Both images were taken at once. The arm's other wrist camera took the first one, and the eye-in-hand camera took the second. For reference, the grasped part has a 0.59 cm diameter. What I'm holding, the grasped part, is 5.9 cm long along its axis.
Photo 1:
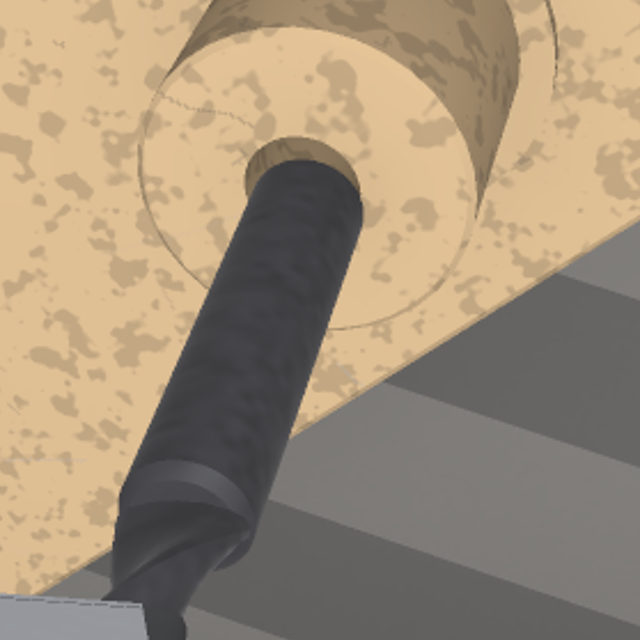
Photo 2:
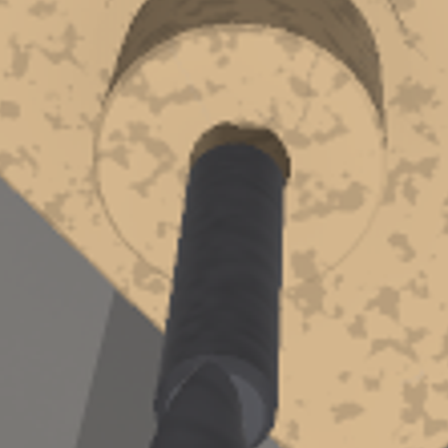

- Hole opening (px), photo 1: (302, 189)
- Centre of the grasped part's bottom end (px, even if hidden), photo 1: (309, 204)
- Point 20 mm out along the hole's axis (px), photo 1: (200, 414)
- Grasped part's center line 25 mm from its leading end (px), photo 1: (192, 502)
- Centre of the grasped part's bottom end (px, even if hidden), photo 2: (236, 184)
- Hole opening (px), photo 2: (239, 167)
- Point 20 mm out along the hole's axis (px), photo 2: (222, 315)
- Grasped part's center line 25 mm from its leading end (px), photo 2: (216, 396)
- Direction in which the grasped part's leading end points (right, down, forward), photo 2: [-0.01, -0.42, 0.91]
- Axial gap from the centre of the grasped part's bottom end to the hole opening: 1.1 mm
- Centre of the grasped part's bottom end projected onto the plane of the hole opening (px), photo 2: (237, 177)
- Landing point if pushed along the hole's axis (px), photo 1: (314, 193)
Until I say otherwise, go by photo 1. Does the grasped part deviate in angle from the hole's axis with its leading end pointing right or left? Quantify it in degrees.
Left, 1 deg
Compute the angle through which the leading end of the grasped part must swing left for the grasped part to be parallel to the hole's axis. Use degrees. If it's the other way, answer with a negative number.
-1
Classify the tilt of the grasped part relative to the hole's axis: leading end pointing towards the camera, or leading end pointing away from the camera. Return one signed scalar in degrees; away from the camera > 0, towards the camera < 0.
1
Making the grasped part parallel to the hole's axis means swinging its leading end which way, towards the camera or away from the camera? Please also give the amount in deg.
Towards, 1 deg
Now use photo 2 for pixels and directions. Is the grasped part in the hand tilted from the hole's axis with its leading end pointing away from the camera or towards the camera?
Towards
